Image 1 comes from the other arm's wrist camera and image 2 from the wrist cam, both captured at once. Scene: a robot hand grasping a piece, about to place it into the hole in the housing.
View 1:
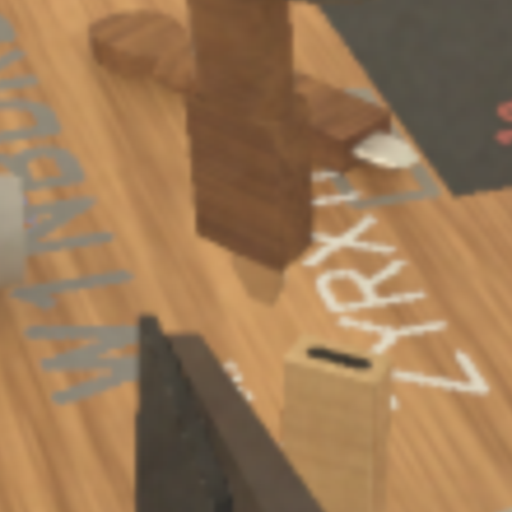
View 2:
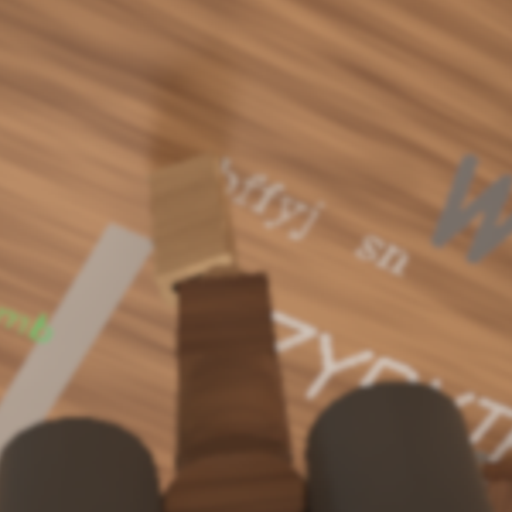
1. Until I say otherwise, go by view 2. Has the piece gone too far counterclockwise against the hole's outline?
No

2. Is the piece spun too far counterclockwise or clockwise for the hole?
Clockwise

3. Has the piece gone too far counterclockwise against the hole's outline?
No

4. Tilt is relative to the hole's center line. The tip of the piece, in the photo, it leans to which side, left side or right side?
right

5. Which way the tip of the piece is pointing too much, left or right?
It points too much to the right.

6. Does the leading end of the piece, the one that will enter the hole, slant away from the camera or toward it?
away

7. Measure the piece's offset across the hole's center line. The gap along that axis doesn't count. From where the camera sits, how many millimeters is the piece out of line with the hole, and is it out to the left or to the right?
3 mm, to the right

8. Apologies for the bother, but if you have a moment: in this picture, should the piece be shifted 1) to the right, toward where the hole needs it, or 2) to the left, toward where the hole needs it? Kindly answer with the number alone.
2

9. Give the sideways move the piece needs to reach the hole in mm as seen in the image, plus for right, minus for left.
-3 mm

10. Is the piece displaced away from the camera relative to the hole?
No
